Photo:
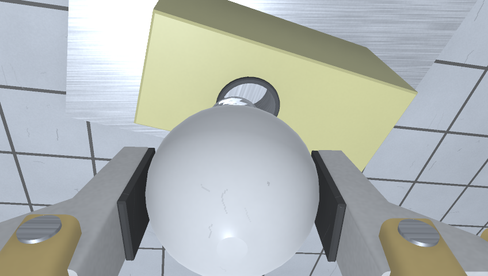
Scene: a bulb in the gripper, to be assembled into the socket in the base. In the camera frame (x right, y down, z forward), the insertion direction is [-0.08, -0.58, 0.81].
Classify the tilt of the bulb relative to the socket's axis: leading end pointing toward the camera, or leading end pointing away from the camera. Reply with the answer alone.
Away
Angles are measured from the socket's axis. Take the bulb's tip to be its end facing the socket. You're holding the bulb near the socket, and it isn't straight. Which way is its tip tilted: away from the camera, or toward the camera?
away
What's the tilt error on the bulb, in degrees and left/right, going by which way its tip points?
2° right
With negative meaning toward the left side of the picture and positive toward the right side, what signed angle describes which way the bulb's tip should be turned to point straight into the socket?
-2°
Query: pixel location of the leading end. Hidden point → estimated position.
[234, 122]
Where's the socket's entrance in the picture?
[248, 108]
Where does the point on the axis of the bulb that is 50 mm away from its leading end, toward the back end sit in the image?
[232, 233]
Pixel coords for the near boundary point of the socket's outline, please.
[245, 83]
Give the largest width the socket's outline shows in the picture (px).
54 px
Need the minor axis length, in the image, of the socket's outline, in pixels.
47 px
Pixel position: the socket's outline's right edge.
[275, 104]
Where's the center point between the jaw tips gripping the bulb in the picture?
[233, 173]
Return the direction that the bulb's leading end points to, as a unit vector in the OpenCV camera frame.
[-0.02, -0.40, 0.91]
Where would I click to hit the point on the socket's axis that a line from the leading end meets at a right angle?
[250, 120]
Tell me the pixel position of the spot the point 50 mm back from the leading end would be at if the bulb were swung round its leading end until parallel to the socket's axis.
[250, 274]
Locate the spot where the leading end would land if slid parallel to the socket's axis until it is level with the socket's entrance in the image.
[233, 109]
